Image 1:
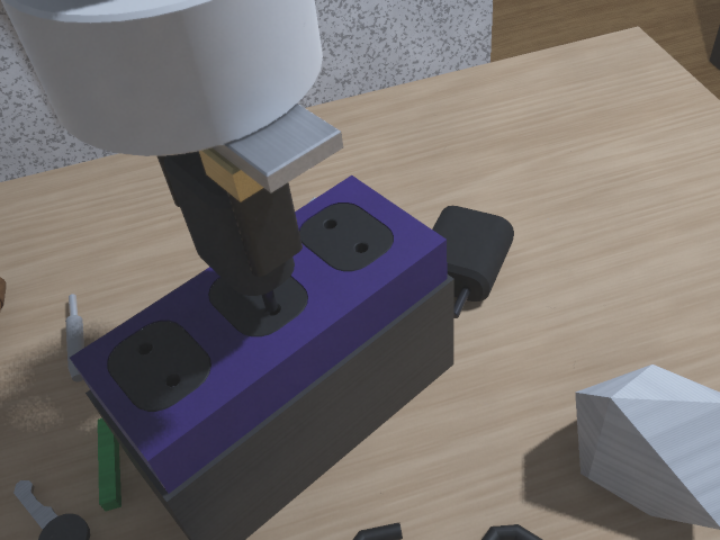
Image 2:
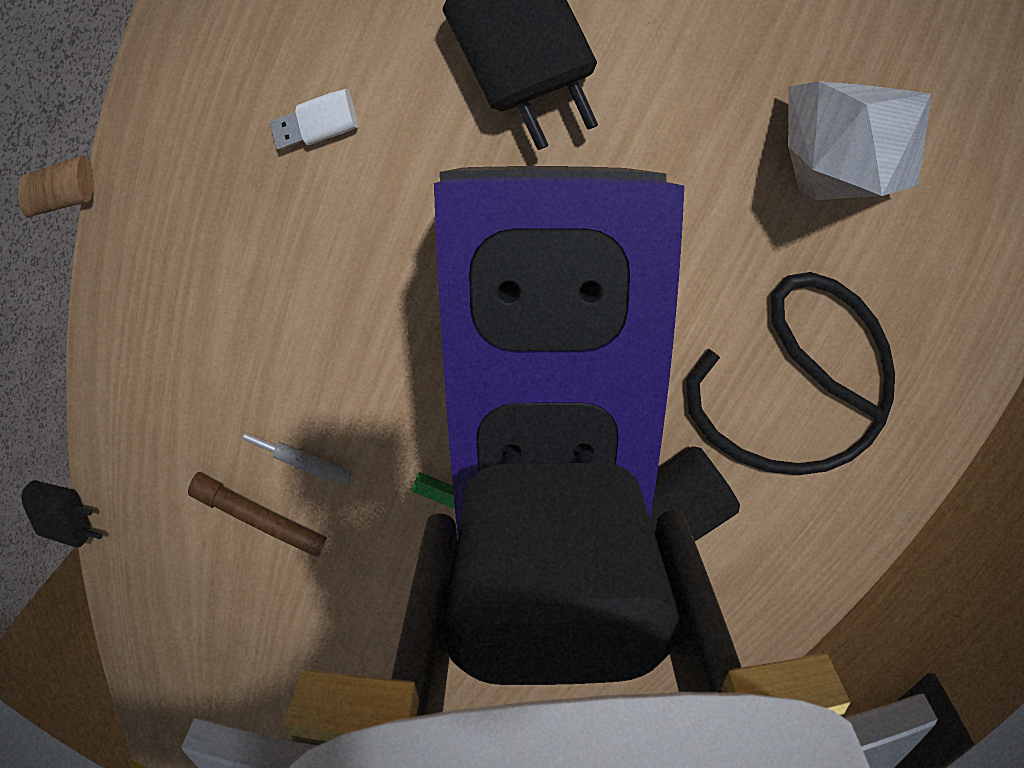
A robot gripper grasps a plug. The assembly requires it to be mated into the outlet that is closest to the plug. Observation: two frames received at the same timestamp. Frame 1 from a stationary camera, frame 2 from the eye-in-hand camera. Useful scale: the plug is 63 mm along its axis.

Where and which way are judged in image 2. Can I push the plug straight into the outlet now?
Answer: Yes. It's lined up and straight, so guide it straight in.
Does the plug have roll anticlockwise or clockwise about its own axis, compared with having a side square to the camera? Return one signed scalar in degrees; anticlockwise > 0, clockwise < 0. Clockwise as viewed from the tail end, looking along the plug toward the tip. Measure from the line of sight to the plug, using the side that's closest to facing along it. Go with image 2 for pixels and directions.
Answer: -5
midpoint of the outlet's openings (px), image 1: (257, 295)
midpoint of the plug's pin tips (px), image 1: (256, 294)
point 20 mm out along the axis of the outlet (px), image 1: (246, 258)
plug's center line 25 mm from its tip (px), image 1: (242, 248)
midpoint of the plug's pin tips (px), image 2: (548, 456)
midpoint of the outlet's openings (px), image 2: (547, 453)
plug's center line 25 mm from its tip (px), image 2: (553, 516)
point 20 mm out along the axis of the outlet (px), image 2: (551, 498)
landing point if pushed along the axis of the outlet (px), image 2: (548, 454)
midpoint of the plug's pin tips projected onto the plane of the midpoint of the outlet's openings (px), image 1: (257, 296)
